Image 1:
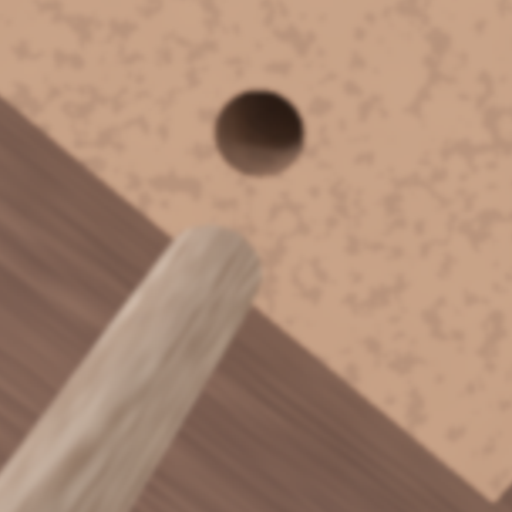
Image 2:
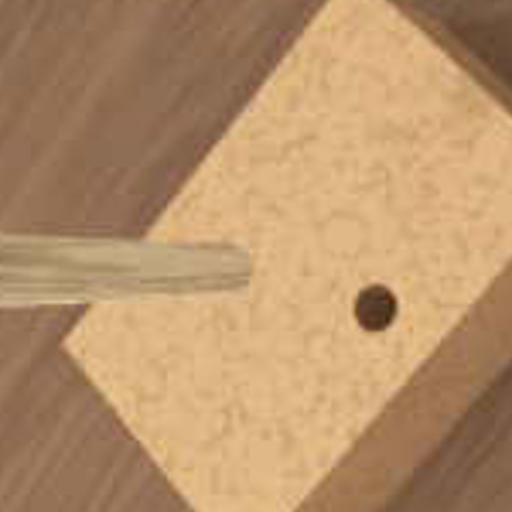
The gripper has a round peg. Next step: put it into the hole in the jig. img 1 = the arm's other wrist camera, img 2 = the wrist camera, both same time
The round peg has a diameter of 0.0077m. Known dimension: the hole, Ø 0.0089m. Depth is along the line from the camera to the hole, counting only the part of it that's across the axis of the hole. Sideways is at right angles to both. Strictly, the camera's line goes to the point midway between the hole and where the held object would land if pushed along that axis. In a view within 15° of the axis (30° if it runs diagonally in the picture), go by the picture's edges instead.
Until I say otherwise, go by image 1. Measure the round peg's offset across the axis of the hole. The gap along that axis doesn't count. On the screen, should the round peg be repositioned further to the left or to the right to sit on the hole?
It should be repositioned further to the left.
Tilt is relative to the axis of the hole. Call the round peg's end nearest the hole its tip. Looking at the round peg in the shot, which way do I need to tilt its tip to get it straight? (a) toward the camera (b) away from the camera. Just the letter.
b
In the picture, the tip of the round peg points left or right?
right
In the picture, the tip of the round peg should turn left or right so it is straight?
left
